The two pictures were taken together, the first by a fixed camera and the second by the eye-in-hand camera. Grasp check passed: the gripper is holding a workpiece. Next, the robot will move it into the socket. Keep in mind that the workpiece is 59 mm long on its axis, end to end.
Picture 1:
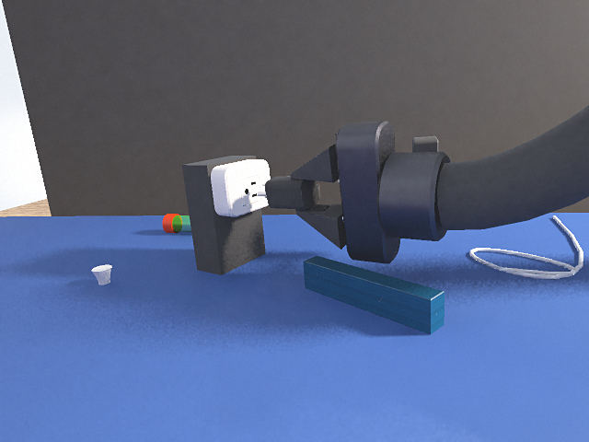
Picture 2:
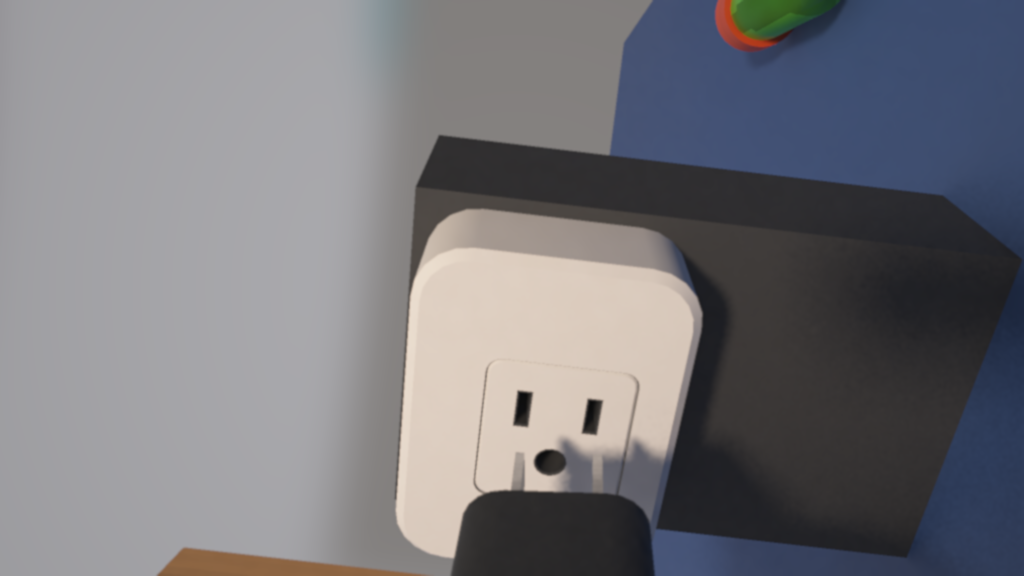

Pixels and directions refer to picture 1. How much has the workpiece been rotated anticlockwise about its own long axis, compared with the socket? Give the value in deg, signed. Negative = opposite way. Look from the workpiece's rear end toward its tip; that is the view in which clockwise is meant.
7
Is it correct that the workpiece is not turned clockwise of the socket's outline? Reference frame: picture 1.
Yes
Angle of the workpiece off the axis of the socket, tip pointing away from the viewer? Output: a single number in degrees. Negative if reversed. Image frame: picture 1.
1
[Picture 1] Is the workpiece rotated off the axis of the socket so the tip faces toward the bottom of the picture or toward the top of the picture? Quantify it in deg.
2 degrees down
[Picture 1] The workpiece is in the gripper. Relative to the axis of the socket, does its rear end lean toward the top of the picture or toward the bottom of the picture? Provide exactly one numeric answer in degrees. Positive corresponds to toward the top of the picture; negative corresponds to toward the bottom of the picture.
2
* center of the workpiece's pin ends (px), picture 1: (261, 191)
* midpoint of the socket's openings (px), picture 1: (250, 190)
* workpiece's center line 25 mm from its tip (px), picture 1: (281, 192)
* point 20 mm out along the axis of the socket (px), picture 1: (265, 191)
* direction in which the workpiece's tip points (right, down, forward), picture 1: [-0.80, -0.05, 0.59]
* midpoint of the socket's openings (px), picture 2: (553, 436)
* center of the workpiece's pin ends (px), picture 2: (558, 492)
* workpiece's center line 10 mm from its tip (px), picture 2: (556, 532)
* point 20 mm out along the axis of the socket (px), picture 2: (554, 506)
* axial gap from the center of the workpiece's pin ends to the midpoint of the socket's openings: 15.6 mm
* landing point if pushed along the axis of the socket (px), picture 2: (558, 439)
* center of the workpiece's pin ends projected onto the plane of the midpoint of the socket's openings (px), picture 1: (250, 191)
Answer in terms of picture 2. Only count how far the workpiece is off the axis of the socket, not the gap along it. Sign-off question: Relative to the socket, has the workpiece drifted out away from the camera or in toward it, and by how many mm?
Out away from the camera, 0.7 mm
